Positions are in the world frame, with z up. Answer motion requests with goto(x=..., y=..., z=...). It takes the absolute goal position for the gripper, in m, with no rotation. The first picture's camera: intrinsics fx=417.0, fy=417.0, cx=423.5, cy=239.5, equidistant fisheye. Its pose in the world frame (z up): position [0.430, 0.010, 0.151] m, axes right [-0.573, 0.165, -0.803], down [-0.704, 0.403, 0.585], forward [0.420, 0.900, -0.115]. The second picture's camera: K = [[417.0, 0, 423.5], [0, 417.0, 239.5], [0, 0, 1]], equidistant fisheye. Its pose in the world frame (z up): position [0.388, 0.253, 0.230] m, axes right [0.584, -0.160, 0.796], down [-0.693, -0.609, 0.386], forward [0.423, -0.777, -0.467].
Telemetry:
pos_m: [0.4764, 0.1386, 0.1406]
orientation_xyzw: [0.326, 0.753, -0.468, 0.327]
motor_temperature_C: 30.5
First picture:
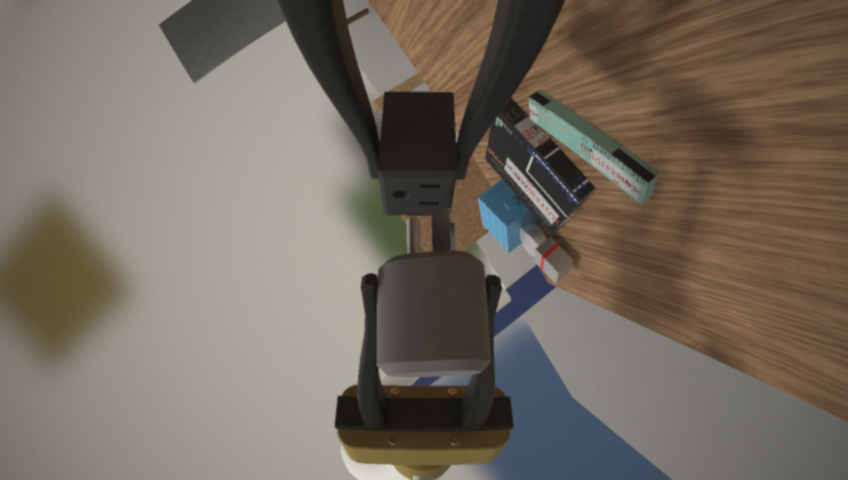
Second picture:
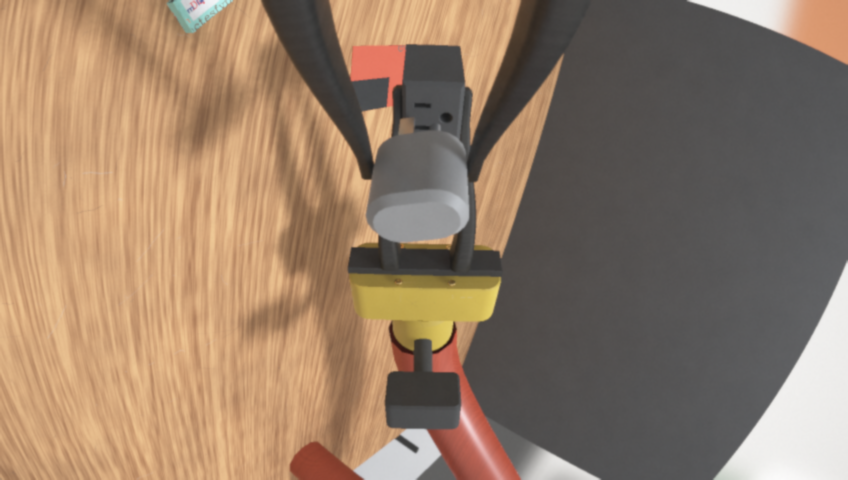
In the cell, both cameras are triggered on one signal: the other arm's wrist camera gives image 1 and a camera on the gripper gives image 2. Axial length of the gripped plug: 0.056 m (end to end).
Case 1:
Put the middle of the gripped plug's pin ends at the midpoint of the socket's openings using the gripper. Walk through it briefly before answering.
Now at [0.4764, 0.1386, 0.1406]
Move by [0.0102, -0.0011, -0.0016]
x: 0.4764 + 0.0102 = 0.4866
y: 0.1386 - 0.0011 = 0.1375
z: 0.1406 - 0.0016 = 0.1390
So: goto(x=0.4866, y=0.1375, z=0.1390)
